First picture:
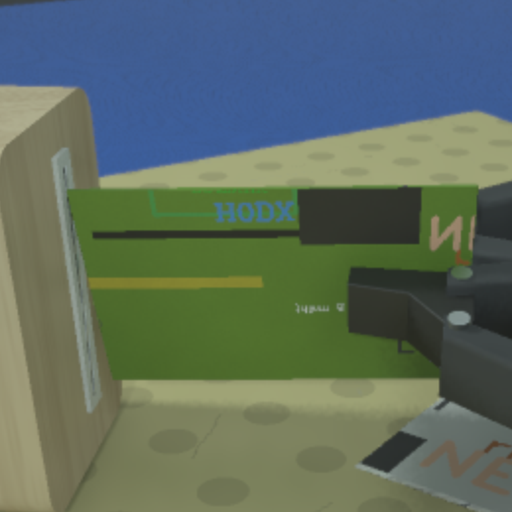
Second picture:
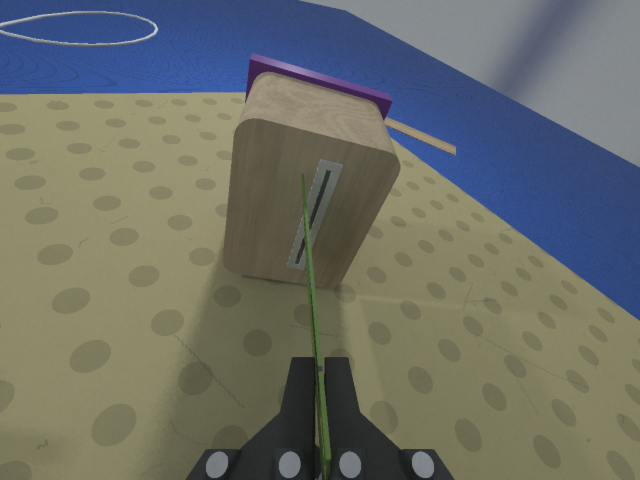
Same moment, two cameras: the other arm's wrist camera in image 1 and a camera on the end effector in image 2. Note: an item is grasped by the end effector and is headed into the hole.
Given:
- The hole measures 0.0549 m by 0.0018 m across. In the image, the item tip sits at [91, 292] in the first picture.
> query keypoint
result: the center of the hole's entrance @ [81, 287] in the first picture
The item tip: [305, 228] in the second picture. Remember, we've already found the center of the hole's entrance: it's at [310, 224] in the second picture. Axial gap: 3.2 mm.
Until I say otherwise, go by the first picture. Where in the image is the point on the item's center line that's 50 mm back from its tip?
[309, 290]

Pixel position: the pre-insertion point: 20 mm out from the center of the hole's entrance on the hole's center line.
[165, 290]

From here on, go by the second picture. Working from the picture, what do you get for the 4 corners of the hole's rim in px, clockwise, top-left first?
[326, 171], [331, 172], [298, 264], [295, 263]

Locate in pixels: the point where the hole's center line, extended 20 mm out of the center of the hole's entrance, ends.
[310, 259]

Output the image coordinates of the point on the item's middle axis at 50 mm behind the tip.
[314, 337]

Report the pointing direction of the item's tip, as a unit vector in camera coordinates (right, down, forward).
[-0.09, -0.70, 0.71]

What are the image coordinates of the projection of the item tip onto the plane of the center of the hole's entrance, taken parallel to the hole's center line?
[305, 223]

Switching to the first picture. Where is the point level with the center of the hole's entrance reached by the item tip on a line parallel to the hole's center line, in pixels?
[77, 291]

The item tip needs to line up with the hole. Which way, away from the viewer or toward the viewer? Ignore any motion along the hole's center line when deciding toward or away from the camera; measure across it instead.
away

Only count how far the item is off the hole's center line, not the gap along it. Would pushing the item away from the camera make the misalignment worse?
No

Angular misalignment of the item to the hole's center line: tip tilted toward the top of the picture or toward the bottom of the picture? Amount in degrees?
down, 2.5 degrees

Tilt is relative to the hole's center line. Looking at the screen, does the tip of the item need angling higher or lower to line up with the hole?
Higher

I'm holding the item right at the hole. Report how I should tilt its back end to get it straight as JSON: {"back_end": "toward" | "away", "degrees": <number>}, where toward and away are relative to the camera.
{"back_end": "toward", "degrees": 3.0}

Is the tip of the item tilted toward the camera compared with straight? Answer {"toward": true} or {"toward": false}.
{"toward": true}

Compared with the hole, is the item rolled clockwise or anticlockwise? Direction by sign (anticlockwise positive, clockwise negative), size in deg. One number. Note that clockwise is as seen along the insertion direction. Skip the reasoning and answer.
15.7

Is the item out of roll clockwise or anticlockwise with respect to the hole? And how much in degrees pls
anticlockwise, 15.7 degrees
